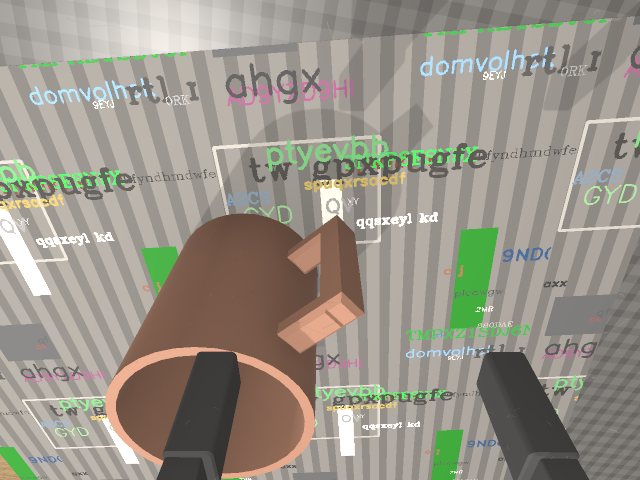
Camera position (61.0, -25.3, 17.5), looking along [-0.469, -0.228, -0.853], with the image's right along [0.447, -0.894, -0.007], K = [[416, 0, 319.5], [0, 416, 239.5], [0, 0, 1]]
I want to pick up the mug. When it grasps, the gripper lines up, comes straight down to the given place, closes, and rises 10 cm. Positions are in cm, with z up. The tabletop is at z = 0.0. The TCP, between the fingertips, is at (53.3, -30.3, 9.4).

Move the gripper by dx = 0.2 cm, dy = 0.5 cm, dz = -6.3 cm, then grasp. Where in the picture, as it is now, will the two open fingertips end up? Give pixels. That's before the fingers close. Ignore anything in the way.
(256, 238) and (422, 238)

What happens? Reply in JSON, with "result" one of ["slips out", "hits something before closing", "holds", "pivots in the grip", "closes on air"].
{"result": "hits something before closing"}

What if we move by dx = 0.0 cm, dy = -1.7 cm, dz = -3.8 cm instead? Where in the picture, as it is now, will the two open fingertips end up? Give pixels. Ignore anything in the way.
(300, 301) and (483, 301)

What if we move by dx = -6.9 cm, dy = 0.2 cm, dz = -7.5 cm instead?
(212, 335) and (344, 335)
